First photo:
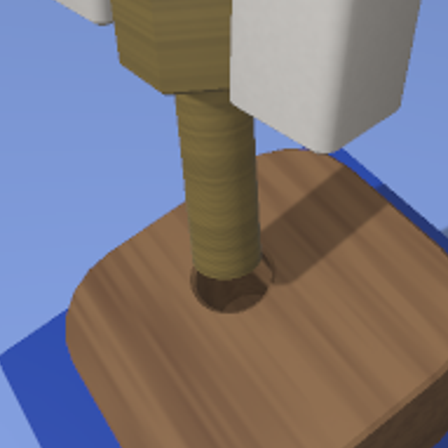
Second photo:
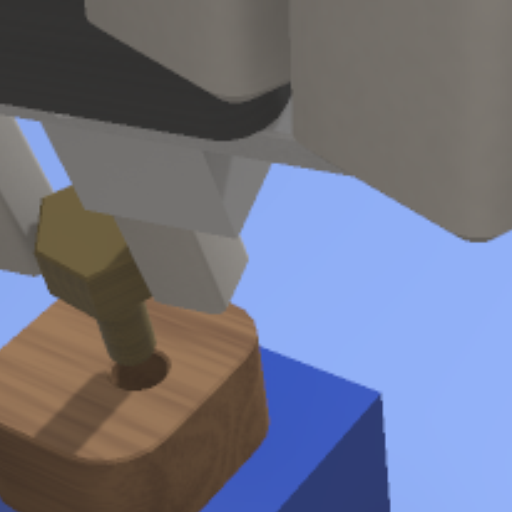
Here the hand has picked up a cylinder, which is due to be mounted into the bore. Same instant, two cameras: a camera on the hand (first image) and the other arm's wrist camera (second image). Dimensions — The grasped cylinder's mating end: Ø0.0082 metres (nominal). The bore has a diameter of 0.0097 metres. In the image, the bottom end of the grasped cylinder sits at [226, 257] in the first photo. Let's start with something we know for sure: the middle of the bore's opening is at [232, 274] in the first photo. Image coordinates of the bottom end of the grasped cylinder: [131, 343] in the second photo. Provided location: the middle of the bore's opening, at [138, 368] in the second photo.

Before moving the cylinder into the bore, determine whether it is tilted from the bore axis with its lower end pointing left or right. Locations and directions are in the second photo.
right
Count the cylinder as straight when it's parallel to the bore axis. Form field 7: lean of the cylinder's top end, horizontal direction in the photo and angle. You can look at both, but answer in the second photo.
Left, 3°
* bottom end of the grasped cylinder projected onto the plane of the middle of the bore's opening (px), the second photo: [135, 366]
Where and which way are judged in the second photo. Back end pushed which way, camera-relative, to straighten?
Away from the camera.
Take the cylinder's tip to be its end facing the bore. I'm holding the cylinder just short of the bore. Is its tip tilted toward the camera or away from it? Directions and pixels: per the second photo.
Away from the camera.
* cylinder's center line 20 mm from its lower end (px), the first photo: [214, 104]
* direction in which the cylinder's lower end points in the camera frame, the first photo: [0.08, 0.87, 0.48]
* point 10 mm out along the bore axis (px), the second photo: [129, 323]
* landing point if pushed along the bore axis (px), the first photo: [234, 279]
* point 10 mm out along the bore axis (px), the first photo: [216, 229]
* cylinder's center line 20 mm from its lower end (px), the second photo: [112, 284]
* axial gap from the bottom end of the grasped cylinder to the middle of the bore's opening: 5.2 mm
